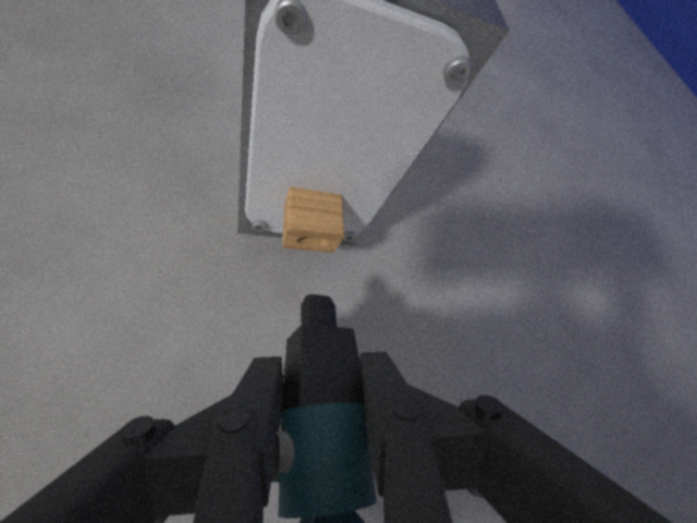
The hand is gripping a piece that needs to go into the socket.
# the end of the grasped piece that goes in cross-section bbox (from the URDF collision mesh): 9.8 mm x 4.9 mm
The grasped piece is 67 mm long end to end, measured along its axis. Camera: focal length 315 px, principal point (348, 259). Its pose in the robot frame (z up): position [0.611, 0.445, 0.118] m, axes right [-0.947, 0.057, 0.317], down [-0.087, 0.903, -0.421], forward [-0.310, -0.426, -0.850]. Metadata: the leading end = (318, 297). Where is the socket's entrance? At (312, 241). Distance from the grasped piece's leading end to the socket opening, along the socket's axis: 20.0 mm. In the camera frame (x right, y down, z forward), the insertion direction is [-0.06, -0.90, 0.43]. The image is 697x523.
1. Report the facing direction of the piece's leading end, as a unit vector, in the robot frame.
[0.00, -0.99, -0.12]
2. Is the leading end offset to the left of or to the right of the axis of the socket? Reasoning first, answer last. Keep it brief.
Leading end at (318, 297), socket at (312, 241)
Gap along the axis ≈ 20.0 mm
Pushed straight in, it lands at (317, 233)
Its miss has a component of 4.4 px to the right
Scale that way ≈ 3.3 px/mm
Offset = 4.4 / 3.3 = 1.3 mm
=> right
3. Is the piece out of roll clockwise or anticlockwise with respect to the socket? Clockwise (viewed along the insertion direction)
clockwise
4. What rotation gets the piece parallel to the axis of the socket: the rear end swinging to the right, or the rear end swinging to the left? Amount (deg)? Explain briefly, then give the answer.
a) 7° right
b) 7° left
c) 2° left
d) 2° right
Leading end at (318, 297)
30 mm back along its center line: (324, 421)
If it were straight, that would be at (320, 422)
The difference has a component of 3.9 px to the right
At about 4.45 px/mm, that's 3.9 / 4.45 = 0.9 mm
Its rear end leans asin(0.9 / 30) = 2° that way, so its leading end points to the left
=> c
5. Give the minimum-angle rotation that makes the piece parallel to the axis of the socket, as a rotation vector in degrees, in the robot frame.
[-7, 0, 0]
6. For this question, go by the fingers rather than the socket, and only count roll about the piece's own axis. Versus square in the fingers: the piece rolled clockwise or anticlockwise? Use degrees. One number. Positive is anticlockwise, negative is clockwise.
-24
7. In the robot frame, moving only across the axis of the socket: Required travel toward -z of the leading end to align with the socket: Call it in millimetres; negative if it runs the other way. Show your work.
Move to the right ≈ -1.3 mm, along [-0.97, 0.00, 0.23]
Move further from the camera ≈ 5.0 mm, along [-0.23, 0.00, -0.97]
z: -1.3 × 0.23 + 5.0 × -0.97 = -5.1 mm
=> 5.1
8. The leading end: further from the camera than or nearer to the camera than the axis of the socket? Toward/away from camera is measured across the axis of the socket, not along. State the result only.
nearer
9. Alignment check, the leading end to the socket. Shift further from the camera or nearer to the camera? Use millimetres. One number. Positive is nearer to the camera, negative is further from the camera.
-5.0
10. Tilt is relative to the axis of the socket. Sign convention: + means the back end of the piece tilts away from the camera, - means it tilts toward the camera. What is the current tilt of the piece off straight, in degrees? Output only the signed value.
-7
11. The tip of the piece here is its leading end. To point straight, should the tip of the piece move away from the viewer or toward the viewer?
toward
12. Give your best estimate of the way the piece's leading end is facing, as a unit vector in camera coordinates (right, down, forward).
[-0.10, -0.84, 0.53]
